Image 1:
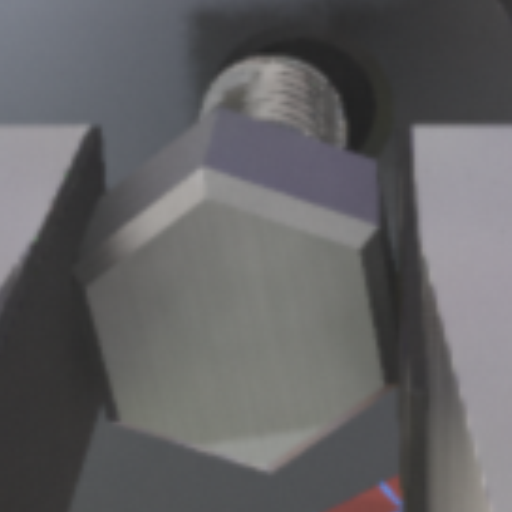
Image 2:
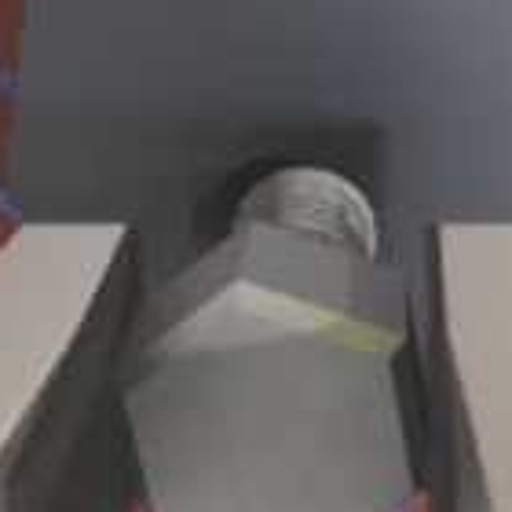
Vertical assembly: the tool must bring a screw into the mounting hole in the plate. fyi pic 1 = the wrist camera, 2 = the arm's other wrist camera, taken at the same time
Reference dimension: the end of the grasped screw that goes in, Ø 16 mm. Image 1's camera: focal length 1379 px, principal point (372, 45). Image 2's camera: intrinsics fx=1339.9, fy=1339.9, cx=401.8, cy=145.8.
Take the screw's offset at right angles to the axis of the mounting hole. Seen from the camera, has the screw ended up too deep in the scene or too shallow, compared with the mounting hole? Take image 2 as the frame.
Too shallow
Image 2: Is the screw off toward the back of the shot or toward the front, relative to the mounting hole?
Toward the front
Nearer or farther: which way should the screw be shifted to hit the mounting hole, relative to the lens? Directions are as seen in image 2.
Farther
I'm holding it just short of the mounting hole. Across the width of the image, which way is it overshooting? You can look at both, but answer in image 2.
To the right.
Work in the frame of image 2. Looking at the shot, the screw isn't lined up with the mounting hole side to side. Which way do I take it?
Left
